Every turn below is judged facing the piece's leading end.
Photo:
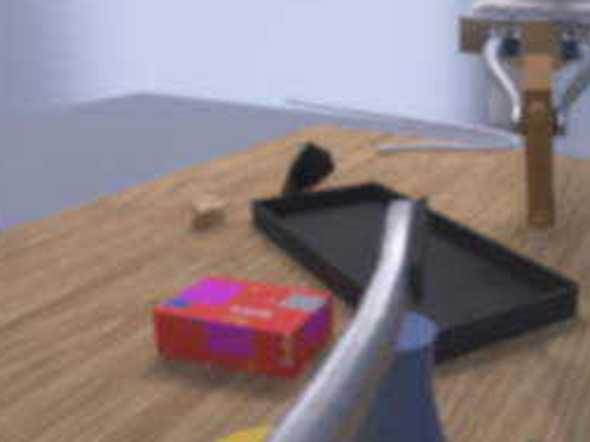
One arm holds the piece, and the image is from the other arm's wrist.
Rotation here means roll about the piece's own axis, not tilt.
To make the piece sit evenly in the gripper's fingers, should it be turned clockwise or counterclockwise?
clockwise
